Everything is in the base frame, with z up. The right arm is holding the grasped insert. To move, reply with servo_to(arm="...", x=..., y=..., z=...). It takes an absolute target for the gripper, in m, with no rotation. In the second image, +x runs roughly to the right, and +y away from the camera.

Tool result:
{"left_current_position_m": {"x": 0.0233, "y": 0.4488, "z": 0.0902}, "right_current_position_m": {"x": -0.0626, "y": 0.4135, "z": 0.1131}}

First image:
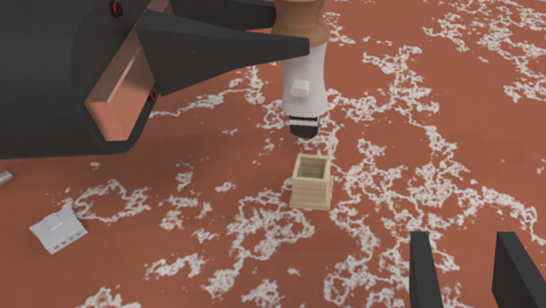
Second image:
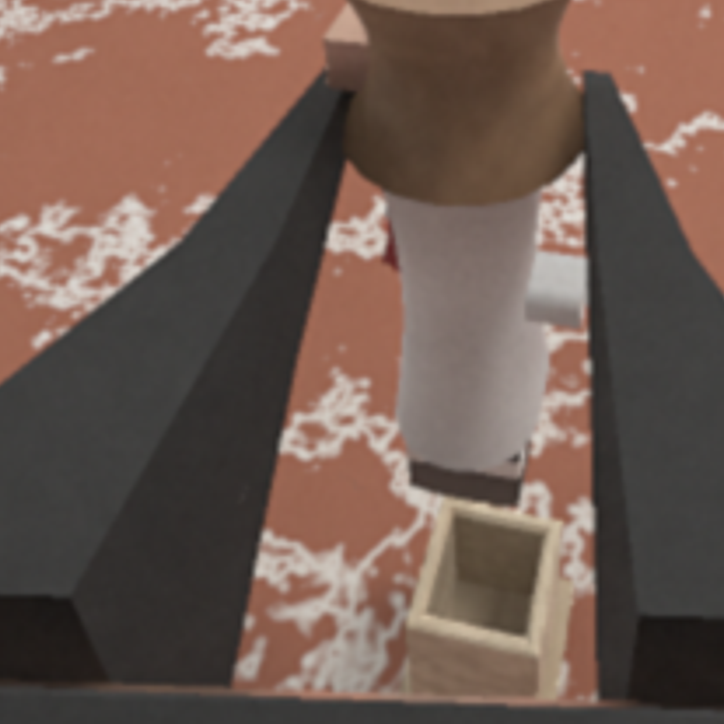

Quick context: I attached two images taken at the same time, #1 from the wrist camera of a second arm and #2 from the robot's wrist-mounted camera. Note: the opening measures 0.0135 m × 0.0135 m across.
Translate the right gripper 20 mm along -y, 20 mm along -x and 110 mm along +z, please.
servo_to(arm="right", x=-0.0826, y=0.3935, z=0.2231)
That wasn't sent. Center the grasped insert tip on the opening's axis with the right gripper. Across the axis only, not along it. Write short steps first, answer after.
Now at {"x": -0.0626, "y": 0.4135, "z": 0.1131}
Move by {"x": 0.0009, "y": 0.0016, "z": 0.0000}
x: -0.0626 + 0.0009 = -0.0617
y: 0.4135 + 0.0016 = 0.4151
z: 0.1131 + 0.0000 = 0.1131
Answer: servo_to(arm="right", x=-0.0617, y=0.4151, z=0.1131)
